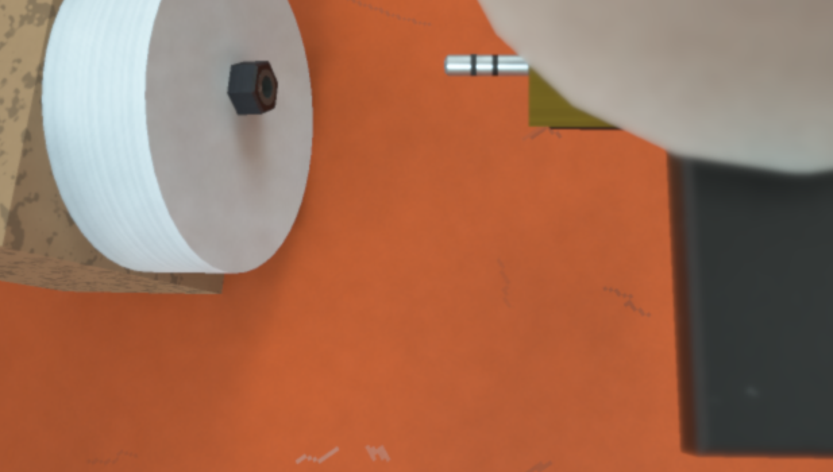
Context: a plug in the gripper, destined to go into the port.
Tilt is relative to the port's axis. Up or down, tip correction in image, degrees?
Down 2°
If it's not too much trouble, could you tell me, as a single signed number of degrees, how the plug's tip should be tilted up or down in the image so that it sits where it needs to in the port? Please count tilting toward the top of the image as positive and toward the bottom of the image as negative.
-2°
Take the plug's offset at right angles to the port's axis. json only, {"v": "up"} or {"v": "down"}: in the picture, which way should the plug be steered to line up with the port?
{"v": "down"}
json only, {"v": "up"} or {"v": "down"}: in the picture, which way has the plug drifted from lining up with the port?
{"v": "up"}
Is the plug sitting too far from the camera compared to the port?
No
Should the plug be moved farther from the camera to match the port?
Yes
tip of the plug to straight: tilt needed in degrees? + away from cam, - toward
+9°
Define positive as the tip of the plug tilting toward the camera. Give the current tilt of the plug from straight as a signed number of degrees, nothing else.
9
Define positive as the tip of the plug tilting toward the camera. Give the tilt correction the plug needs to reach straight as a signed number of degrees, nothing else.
-9
